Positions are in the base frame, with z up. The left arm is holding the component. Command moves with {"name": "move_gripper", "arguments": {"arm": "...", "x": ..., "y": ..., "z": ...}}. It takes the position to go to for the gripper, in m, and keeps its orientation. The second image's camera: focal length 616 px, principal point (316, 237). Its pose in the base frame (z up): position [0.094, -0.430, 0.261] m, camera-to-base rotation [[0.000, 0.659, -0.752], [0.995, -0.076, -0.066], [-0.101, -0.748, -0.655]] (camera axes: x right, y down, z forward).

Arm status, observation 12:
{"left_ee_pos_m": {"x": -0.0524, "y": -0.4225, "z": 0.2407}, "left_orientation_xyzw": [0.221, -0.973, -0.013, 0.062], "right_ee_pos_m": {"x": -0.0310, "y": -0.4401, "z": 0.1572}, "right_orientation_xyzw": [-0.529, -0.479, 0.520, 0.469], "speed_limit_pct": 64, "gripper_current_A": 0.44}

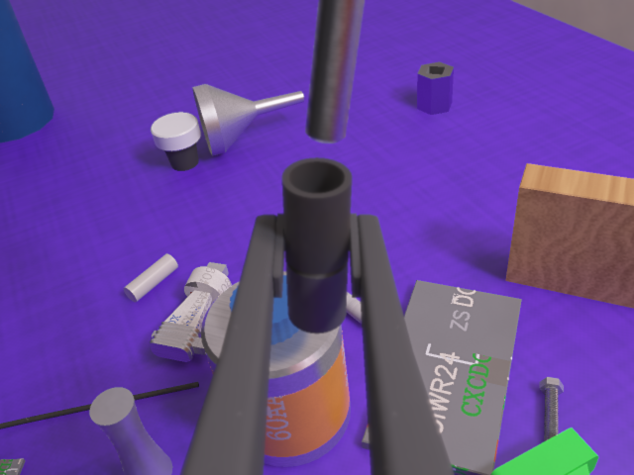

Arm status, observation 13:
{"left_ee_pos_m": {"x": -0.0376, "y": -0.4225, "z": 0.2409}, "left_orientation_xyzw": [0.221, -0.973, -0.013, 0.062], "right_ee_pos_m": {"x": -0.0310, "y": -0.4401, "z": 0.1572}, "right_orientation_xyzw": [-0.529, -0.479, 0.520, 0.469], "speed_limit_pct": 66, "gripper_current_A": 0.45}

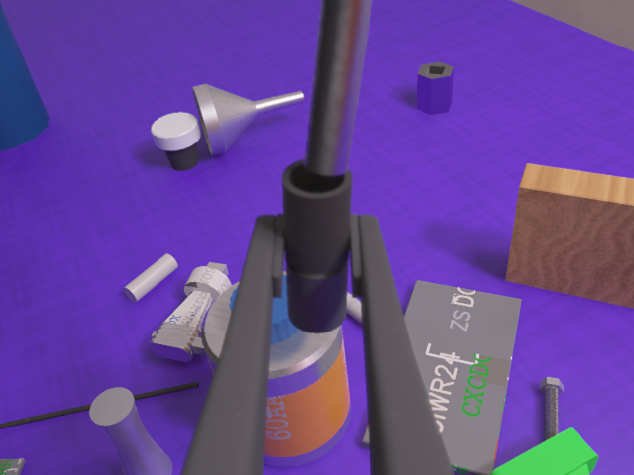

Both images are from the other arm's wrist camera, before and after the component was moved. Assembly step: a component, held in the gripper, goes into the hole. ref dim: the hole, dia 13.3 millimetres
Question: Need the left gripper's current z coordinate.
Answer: 0.2409 m
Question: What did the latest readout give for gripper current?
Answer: 0.45 A
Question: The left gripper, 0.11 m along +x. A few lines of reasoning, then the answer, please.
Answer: Now at {"x": -0.0376, "y": -0.4225, "z": 0.2409}
Move by {"x": 0.1100, "y": 0.0000, "z": 0.0000}
x: -0.0376 + 0.1100 = 0.0724
y: -0.4225 + 0.0000 = -0.4225
z: 0.2409 + 0.0000 = 0.2409
Answer: {"name": "move_gripper", "arguments": {"arm": "left", "x": 0.0724, "y": -0.4225, "z": 0.2409}}
